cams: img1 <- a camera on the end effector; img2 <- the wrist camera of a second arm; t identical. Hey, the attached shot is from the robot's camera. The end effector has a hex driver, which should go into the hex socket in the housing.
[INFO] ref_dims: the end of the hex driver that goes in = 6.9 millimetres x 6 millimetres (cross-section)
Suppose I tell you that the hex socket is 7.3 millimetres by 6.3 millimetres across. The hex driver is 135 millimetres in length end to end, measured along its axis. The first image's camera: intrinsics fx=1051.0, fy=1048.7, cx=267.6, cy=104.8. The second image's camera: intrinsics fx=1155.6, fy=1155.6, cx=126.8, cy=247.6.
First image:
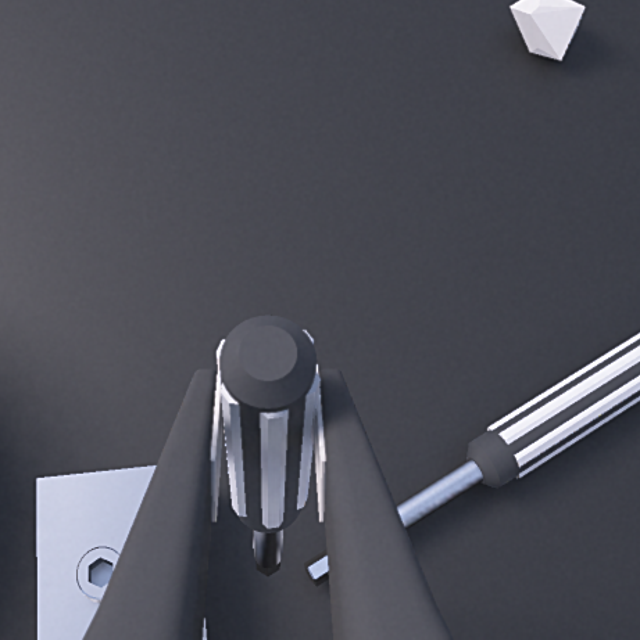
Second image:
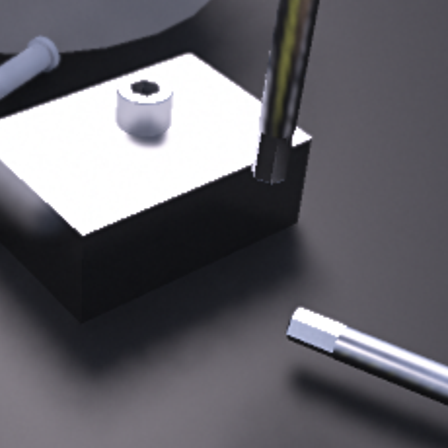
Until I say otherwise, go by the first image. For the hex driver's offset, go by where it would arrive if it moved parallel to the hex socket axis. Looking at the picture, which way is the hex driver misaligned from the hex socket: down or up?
Up
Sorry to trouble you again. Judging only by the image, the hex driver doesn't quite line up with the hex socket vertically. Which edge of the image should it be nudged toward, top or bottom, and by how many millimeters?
Bottom, 2.1 mm
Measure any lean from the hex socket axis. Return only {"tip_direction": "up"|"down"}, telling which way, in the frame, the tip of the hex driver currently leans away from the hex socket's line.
{"tip_direction": "down"}
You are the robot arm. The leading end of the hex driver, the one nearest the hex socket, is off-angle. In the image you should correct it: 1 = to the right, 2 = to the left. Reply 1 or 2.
2
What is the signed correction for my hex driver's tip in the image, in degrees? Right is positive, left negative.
-3.1°
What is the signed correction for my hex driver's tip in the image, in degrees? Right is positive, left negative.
-3.1°
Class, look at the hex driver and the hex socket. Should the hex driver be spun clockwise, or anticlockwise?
anticlockwise
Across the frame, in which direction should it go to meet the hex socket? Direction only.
left
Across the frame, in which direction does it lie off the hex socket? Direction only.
right
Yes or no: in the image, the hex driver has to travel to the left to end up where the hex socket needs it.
Yes
